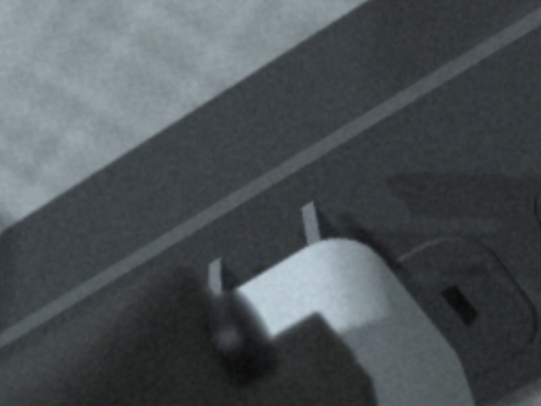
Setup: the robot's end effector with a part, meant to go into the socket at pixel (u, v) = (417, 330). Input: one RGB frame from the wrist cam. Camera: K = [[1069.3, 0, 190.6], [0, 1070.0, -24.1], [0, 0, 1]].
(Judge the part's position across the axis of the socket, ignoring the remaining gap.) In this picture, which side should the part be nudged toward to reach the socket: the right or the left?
It should be nudged toward the right.
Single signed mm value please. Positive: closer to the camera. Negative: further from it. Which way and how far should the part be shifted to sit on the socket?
-20.2
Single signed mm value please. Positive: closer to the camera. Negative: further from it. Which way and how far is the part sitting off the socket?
20.2
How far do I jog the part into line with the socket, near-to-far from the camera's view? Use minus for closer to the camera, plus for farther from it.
+20.2 mm
